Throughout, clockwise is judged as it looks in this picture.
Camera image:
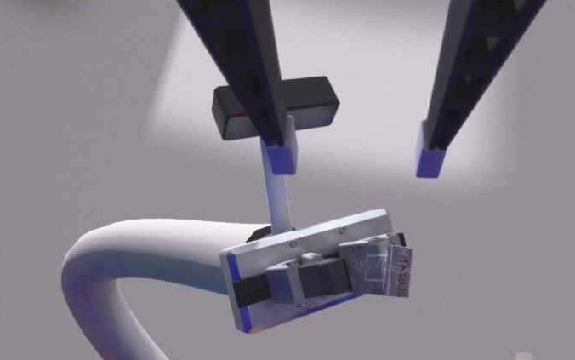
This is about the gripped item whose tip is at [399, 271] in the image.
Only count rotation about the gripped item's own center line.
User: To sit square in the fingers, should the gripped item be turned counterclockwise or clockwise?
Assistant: counterclockwise
